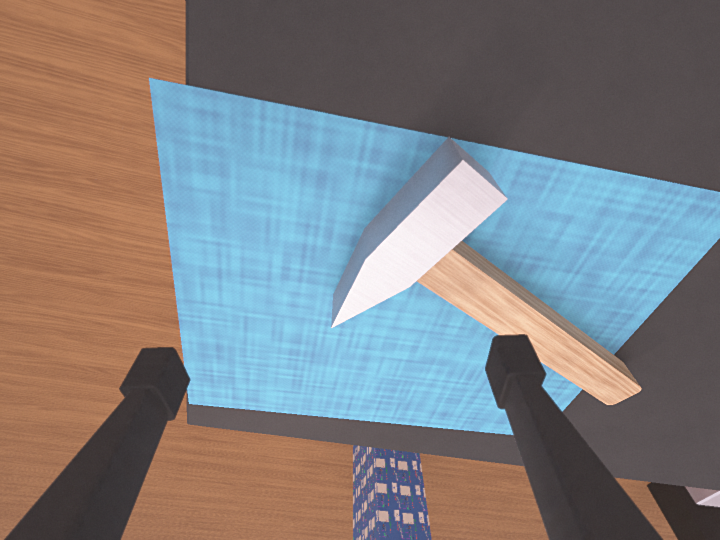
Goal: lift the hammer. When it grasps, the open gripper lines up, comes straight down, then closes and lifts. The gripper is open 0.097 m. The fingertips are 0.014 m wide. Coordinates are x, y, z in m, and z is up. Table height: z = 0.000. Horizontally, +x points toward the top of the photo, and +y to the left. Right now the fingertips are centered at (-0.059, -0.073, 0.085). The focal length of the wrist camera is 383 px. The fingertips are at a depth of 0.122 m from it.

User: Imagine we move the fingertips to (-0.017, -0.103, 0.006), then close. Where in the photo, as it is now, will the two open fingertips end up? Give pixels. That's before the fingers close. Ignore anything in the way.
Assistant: (294, 144) and (528, 135)

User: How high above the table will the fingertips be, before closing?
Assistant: 0.006 m

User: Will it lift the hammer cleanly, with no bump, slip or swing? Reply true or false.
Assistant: false

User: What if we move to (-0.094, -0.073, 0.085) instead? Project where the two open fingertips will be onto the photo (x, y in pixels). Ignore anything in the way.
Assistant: (210, 423) and (469, 414)

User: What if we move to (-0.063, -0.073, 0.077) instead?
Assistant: (195, 349) and (478, 339)

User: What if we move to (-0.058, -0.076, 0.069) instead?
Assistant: (208, 325) and (484, 315)

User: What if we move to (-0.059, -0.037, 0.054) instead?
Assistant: (118, 299) and (370, 290)

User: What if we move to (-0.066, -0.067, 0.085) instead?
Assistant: (173, 377) and (467, 366)
